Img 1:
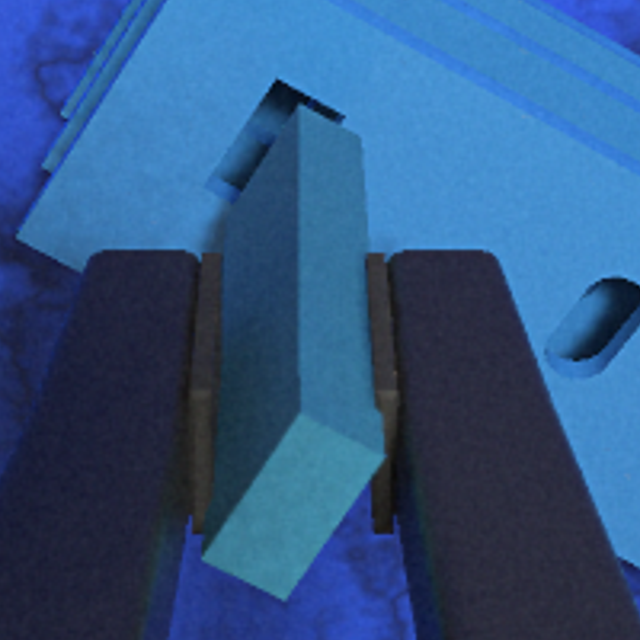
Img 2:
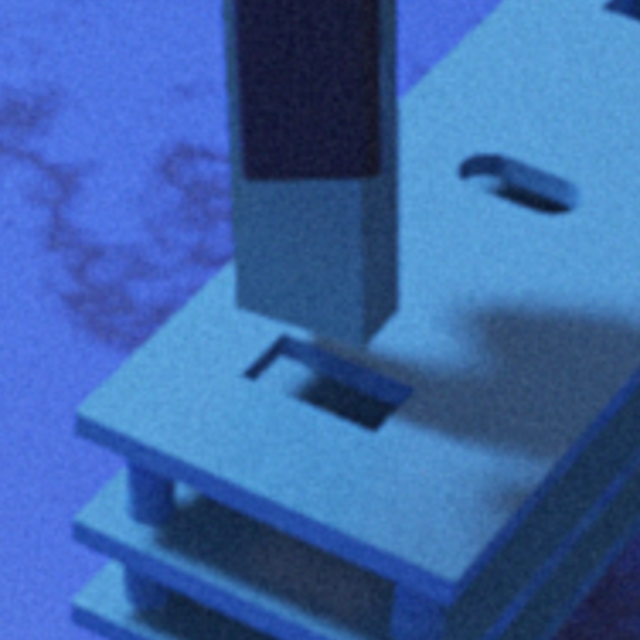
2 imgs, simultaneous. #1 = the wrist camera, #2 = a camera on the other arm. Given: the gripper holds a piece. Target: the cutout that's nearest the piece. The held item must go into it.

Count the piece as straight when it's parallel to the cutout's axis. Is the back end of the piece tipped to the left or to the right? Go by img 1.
right

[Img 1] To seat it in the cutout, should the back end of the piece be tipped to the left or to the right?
left

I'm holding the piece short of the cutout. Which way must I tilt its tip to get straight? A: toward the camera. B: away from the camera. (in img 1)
A

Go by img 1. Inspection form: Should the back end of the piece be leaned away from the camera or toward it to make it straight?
The back end should be leaned 6° away from the camera.

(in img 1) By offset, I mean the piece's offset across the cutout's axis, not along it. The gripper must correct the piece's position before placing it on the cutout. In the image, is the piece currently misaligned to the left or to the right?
To the right

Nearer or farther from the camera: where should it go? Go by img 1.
farther

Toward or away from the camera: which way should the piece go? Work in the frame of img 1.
Away from the camera

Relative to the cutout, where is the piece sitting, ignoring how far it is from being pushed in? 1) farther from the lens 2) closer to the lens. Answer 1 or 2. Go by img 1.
2

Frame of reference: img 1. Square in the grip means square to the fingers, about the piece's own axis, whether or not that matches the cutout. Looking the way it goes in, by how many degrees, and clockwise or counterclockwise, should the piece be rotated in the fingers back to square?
It should be rotated 30° counterclockwise back to square.

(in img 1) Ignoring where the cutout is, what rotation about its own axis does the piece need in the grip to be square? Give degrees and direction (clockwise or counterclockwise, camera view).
30° counterclockwise

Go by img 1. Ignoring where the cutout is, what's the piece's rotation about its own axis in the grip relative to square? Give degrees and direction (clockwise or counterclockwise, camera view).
30° clockwise
